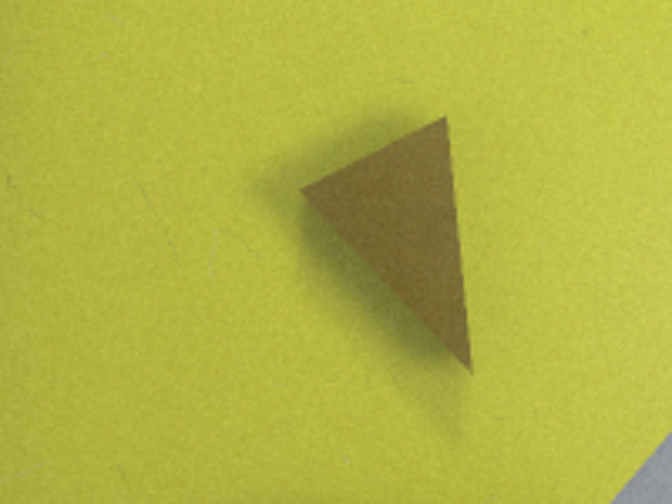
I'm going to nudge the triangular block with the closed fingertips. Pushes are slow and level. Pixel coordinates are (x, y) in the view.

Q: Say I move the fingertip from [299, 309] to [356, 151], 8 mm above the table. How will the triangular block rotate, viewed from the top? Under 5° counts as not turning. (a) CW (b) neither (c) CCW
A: a
